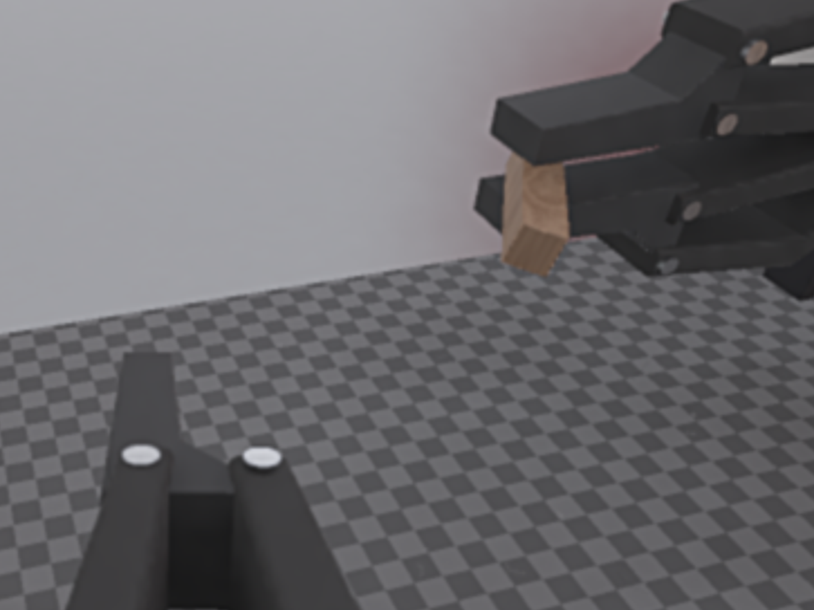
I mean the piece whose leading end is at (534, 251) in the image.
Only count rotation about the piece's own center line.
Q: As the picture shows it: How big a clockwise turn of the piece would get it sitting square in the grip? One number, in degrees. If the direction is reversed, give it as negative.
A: -13

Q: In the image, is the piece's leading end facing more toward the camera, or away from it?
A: Toward

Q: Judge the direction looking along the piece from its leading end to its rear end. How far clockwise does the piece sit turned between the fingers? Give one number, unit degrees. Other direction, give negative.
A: 13
